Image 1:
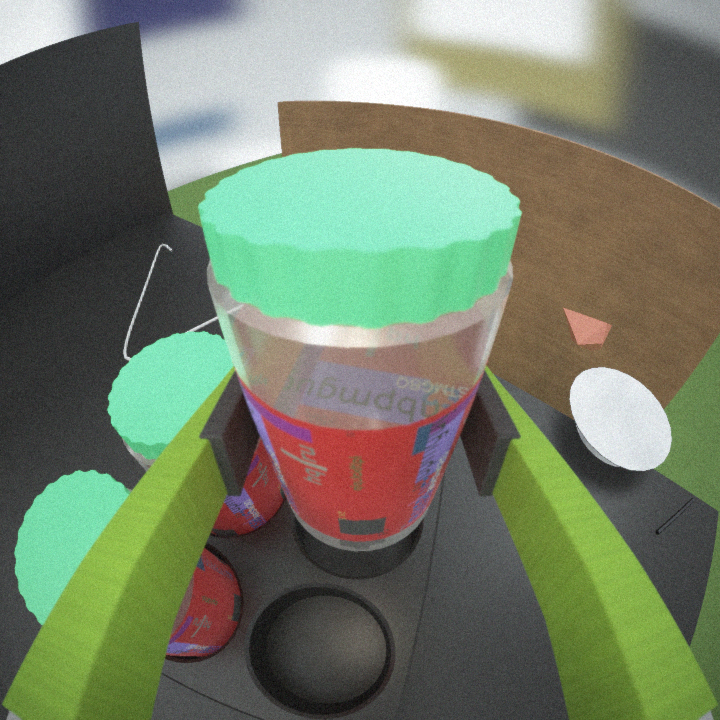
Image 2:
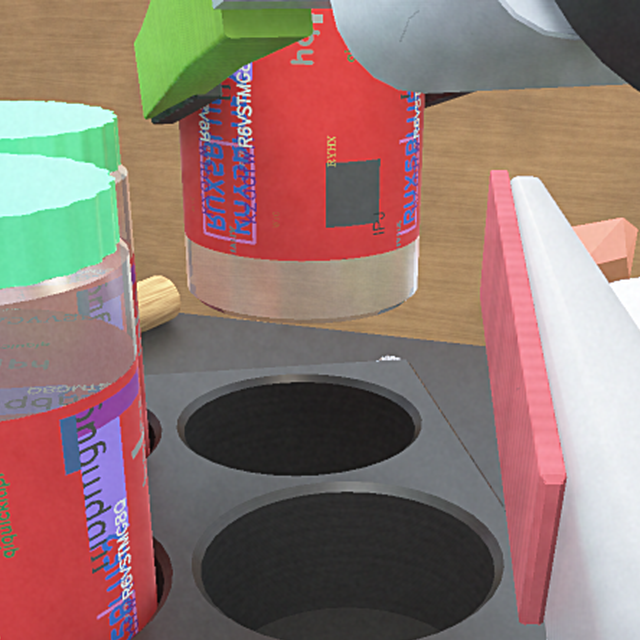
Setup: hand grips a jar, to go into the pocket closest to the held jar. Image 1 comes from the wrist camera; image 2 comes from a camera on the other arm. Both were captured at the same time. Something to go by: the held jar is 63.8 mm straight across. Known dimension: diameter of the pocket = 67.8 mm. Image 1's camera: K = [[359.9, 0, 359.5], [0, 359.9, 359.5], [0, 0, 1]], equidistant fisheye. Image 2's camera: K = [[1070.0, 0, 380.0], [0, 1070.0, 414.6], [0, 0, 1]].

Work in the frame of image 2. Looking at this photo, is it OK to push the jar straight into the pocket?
Yes. It's lined up and straight, so slide it straight in.
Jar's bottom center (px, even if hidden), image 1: [360, 483]
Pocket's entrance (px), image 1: [357, 514]
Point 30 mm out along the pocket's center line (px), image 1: [356, 493]
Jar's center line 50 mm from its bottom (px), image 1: [360, 417]
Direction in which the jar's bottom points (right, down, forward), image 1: [0.00, 0.70, 0.71]
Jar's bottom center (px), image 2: [303, 288]
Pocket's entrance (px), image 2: [300, 419]
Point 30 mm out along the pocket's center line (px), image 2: [299, 323]
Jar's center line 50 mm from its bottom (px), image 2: [302, 104]
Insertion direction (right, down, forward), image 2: [-0.02, 0.91, 0.41]
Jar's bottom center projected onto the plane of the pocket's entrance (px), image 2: [305, 418]
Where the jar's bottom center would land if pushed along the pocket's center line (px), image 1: [360, 513]
